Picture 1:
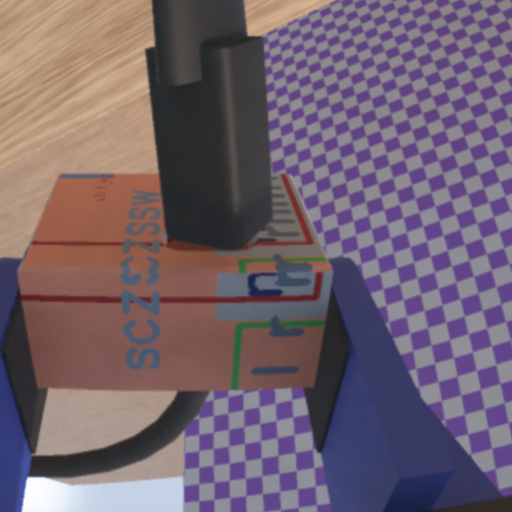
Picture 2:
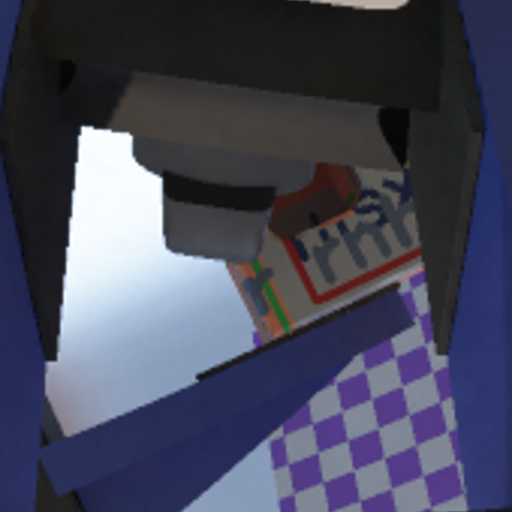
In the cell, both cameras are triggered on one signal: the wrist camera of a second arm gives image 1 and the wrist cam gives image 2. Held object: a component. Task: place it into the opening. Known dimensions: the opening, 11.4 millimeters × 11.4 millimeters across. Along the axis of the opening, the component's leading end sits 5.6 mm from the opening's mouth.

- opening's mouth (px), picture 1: (208,227)
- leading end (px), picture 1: (220,227)
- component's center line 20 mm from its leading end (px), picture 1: (206,53)
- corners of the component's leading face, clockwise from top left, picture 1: (163,237), (205,207), (275,217), (237,252)
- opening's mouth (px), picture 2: (301,175)
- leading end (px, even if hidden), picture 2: (216,214)
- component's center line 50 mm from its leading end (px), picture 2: (237,27)
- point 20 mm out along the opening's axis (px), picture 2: (315,141)
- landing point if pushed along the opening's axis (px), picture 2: (216,221)
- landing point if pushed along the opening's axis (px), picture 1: (218,268)
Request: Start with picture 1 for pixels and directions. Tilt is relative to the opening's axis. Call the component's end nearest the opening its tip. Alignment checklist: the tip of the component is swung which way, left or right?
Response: right
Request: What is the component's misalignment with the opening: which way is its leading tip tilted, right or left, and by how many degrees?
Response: Right, 6 degrees
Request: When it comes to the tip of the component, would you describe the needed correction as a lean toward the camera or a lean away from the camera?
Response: Away
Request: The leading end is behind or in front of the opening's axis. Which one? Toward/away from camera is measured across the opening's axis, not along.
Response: in front
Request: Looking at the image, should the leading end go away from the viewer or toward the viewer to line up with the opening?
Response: away
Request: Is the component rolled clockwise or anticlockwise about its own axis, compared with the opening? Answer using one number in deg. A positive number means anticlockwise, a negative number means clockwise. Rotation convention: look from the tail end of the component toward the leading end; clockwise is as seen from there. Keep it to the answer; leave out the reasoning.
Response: -33
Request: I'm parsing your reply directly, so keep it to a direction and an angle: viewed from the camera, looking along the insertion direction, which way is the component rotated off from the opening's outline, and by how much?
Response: clockwise 33°
